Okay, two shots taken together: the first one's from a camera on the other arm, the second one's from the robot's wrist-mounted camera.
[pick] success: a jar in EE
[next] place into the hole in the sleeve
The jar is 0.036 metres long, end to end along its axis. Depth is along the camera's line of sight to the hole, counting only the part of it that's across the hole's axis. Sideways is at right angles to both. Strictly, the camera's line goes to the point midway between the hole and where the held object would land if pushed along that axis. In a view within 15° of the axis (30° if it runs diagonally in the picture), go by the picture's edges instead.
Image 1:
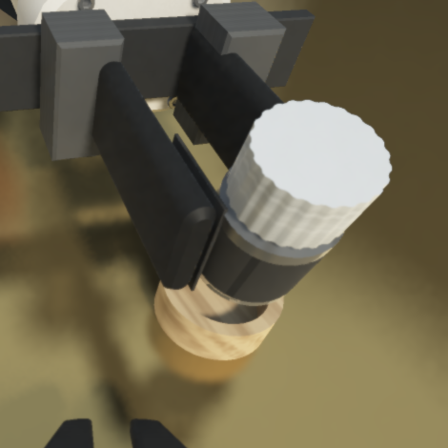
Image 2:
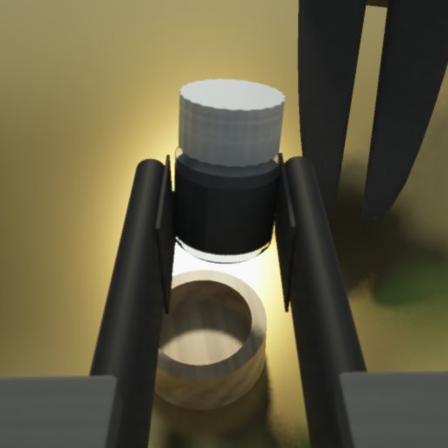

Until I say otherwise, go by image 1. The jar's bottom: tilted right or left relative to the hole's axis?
Left
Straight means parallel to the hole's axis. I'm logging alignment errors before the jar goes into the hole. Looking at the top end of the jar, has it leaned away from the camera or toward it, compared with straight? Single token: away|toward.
toward
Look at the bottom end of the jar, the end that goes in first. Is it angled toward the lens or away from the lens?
away
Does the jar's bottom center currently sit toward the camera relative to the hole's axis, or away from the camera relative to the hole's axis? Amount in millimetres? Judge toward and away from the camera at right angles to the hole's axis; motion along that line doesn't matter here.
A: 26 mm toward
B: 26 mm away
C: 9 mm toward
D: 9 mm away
C
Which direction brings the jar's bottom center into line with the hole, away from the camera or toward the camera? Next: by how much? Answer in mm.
Away, 9 mm
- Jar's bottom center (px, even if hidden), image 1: [241, 262]
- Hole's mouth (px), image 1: [222, 285]
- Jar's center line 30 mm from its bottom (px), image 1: [301, 176]
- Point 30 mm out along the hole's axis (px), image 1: [264, 201]
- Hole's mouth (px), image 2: [201, 318]
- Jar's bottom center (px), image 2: [221, 240]
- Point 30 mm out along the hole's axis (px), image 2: [195, 228]
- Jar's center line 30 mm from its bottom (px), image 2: [230, 121]
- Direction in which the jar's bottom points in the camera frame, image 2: [-0.06, 0.93, 0.37]
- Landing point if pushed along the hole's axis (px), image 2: [223, 294]
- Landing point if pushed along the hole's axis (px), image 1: [216, 311]
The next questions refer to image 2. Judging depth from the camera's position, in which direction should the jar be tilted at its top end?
Toward the camera's position
